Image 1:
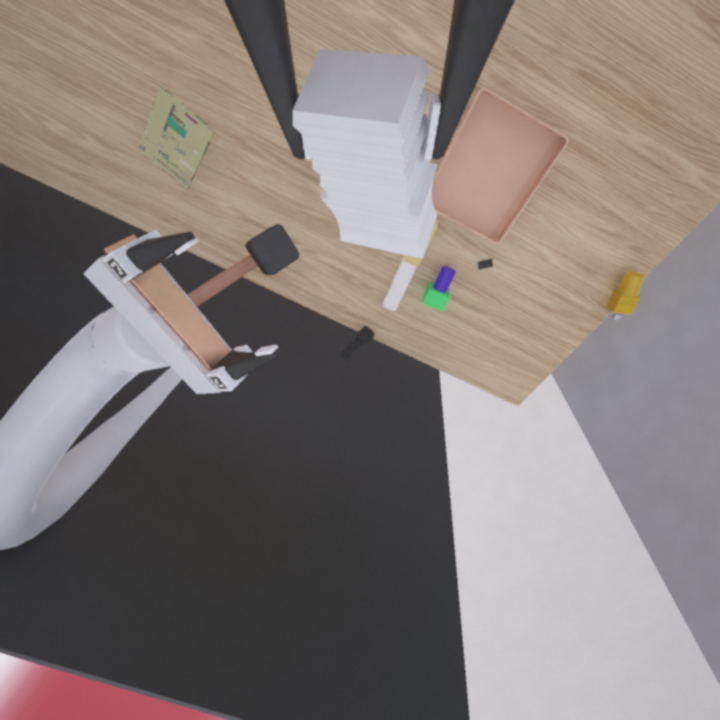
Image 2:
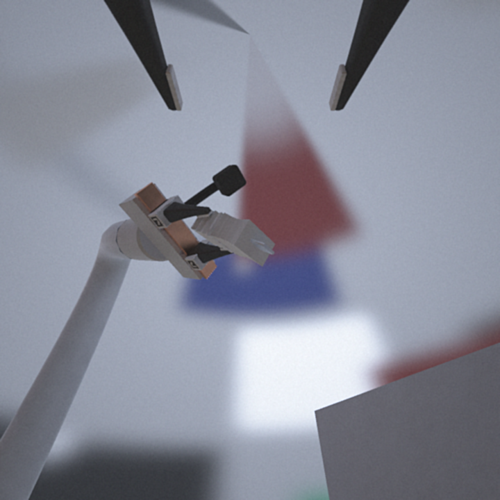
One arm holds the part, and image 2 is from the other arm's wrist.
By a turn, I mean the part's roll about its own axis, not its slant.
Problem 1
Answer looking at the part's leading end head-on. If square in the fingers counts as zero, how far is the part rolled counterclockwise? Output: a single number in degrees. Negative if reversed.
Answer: 19.0
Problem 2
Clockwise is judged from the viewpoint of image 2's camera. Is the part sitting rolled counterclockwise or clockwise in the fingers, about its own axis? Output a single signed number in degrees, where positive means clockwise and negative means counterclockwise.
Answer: -19.0
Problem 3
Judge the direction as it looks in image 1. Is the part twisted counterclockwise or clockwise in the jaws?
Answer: clockwise
